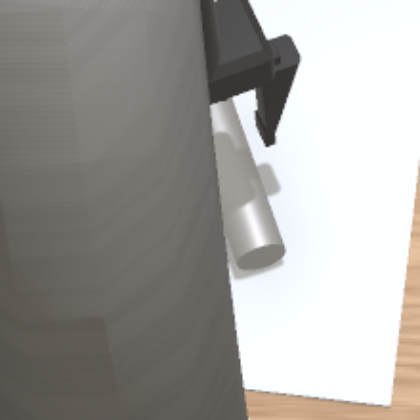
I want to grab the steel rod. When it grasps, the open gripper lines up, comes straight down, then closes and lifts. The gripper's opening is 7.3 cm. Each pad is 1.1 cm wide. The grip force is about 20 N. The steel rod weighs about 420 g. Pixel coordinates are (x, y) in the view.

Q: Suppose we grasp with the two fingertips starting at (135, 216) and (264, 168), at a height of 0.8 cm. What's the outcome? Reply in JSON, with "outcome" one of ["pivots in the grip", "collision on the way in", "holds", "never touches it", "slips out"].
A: {"outcome": "holds"}
